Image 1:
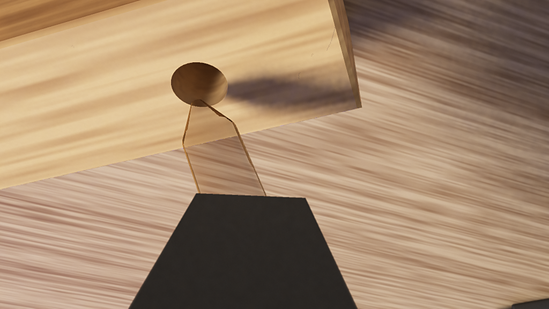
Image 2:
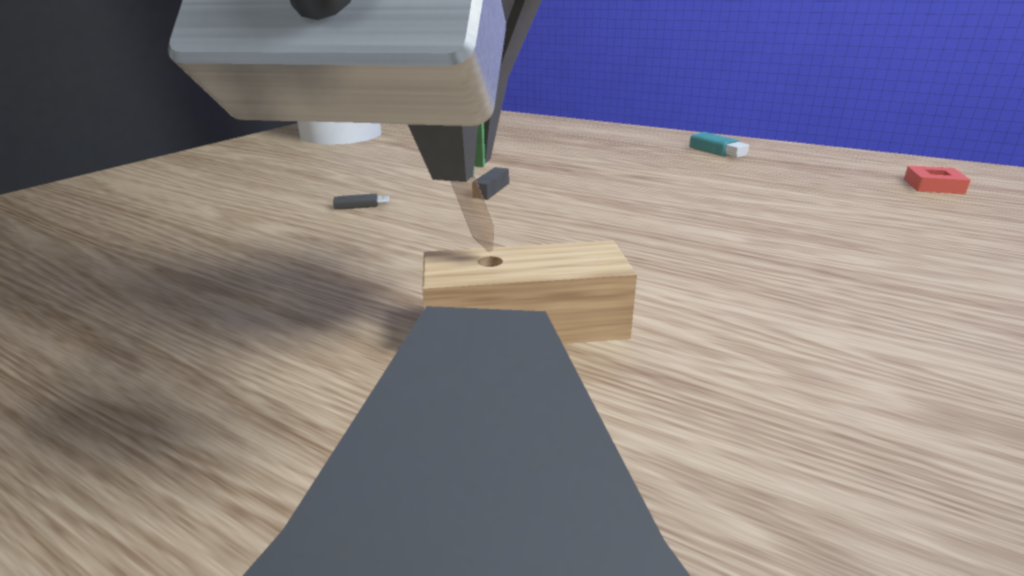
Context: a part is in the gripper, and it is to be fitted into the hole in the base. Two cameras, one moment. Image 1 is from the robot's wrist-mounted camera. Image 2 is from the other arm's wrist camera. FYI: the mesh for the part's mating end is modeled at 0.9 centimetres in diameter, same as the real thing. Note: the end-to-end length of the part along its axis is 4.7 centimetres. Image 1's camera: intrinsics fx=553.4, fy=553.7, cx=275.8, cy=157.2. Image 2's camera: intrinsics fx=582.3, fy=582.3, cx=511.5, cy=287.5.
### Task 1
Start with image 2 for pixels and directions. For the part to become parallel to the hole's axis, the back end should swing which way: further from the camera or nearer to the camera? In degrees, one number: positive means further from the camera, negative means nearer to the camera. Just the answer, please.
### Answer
-7

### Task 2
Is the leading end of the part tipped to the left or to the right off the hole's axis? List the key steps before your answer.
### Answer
Leading end at (490, 250)
20 mm back along its center line: (471, 201)
If it were straight, that would be at (489, 200)
The difference has a component of 17.7 px to the left
At about 2.74 px/mm, that's 17.7 / 2.74 = 6.5 mm
Its back end leans asin(6.5 / 20) = 19° that way, so its leading end points to the right
=> Right

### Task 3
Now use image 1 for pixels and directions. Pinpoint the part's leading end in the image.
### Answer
(197, 104)

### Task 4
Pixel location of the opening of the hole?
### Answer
(199, 85)

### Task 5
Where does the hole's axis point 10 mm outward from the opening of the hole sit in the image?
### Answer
(193, 125)

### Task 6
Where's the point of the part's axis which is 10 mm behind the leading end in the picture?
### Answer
(213, 146)

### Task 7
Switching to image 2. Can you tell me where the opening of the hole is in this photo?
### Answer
(490, 261)

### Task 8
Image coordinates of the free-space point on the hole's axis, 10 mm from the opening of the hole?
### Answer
(489, 237)

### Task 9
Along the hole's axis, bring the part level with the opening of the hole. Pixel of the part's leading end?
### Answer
(490, 260)

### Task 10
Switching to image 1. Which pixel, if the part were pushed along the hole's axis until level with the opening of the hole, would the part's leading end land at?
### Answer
(199, 88)
